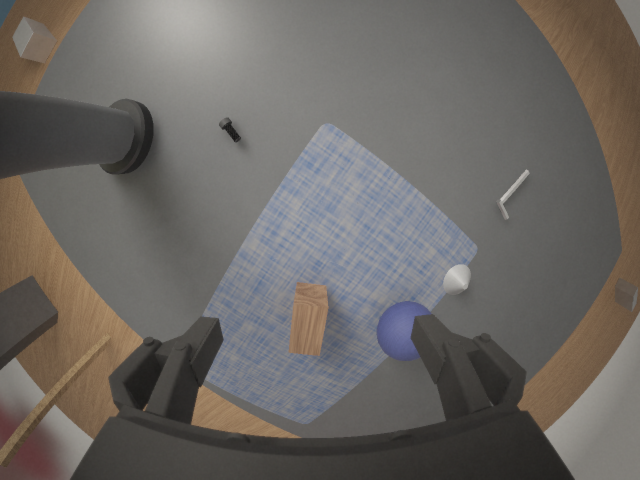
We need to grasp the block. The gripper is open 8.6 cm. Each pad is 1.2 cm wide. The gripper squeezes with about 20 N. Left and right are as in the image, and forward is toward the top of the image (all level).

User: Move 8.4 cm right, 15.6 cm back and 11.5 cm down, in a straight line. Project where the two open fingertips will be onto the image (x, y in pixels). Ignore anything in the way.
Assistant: (352, 379) and (422, 371)

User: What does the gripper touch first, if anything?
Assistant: Nothing

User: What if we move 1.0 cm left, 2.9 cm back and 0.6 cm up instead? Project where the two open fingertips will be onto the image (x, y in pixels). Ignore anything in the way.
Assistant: (211, 379) and (385, 382)

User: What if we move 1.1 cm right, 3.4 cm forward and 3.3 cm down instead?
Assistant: (253, 236) and (418, 235)

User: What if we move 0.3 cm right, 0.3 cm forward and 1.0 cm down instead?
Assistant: (232, 313) and (411, 310)

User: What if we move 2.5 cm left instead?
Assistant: (174, 324) and (357, 331)

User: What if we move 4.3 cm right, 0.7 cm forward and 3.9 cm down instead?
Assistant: (316, 280) and (454, 275)

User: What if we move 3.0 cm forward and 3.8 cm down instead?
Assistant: (236, 241) and (395, 239)

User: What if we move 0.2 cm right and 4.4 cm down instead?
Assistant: (248, 287) and (391, 285)

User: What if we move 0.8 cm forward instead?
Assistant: (218, 313) and (415, 311)
